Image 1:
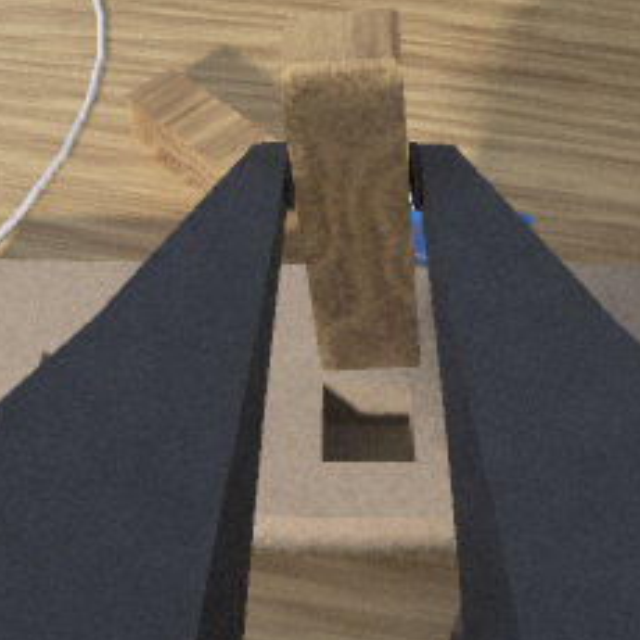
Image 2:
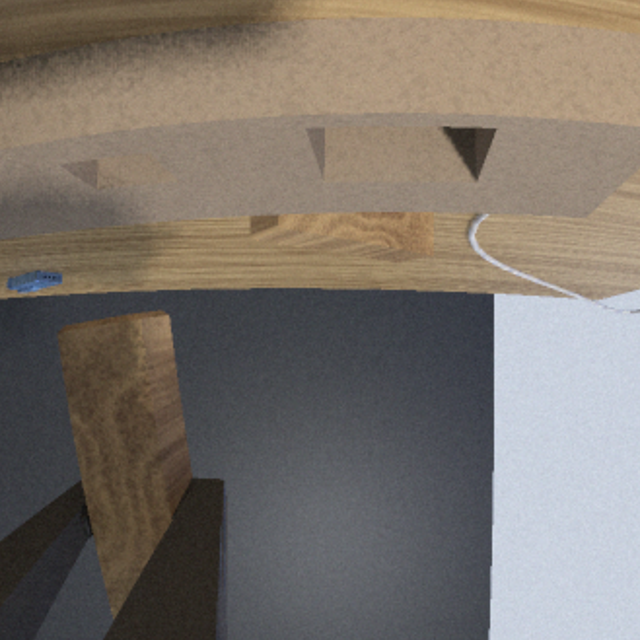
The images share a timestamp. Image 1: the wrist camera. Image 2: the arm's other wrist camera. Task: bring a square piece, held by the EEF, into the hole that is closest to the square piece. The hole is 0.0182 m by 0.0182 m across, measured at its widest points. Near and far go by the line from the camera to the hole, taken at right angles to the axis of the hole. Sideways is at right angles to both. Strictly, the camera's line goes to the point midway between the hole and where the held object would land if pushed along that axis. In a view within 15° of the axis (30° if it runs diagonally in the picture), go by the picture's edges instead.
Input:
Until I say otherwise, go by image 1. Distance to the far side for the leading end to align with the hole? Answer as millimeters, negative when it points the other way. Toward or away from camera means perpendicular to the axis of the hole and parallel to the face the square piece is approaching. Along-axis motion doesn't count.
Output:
0
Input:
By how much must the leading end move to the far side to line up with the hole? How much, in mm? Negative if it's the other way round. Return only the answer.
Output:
0
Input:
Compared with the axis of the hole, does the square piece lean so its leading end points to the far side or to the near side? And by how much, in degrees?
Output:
near side, 8°
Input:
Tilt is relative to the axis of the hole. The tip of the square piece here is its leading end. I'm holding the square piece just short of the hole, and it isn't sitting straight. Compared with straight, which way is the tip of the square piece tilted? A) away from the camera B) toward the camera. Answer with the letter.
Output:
B
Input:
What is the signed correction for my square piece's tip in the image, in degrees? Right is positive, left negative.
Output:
-6°
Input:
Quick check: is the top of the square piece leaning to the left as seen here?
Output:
Yes.
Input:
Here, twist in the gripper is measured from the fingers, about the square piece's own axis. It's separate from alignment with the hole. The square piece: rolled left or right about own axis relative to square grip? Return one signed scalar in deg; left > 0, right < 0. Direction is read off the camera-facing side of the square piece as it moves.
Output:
0
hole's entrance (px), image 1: [367, 421]
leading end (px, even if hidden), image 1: [371, 338]
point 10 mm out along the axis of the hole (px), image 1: [369, 394]
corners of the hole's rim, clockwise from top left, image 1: [322, 382], [412, 383], [415, 461], [320, 461]
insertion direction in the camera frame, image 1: [0.00, 0.70, 0.72]
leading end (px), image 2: [114, 317]
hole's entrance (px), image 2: [120, 172]
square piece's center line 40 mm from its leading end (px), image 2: [147, 521]
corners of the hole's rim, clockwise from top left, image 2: [58, 164], [149, 152], [178, 181], [96, 189]
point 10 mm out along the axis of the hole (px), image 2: [117, 222]
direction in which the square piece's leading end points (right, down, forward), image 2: [-0.09, -0.96, -0.26]
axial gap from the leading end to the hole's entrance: 28 mm
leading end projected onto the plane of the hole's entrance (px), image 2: [120, 172]
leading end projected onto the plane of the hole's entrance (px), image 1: [367, 422]
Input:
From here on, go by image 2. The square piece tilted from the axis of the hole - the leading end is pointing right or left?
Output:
left
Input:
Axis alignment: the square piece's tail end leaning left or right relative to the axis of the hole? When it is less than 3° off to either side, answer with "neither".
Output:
right
